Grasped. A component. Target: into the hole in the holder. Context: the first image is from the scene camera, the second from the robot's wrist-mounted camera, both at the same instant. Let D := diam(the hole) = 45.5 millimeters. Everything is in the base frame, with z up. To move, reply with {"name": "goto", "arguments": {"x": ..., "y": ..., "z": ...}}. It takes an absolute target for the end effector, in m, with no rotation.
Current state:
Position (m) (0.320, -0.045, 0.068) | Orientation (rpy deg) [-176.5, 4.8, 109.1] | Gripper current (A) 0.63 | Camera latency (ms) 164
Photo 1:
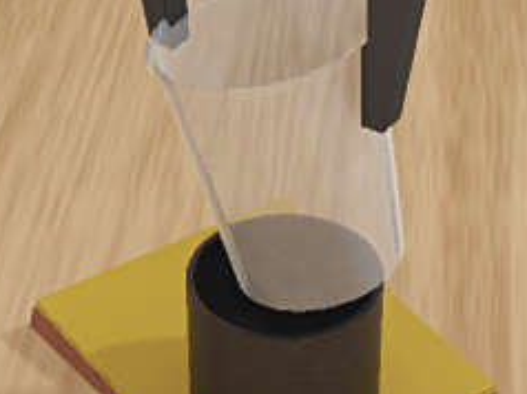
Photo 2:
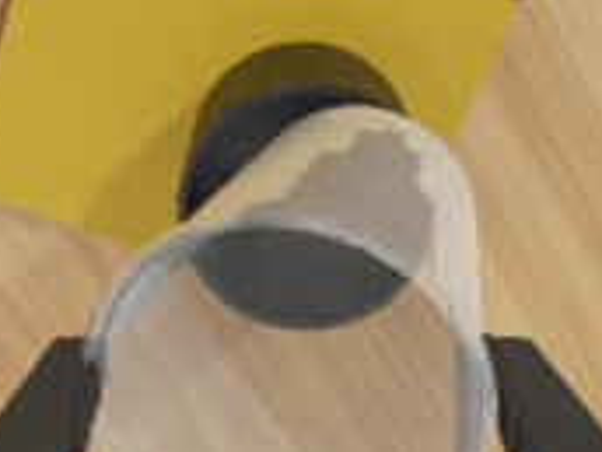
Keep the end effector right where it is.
{"name": "goto", "arguments": {"x": 0.320, "y": -0.045, "z": 0.068}}
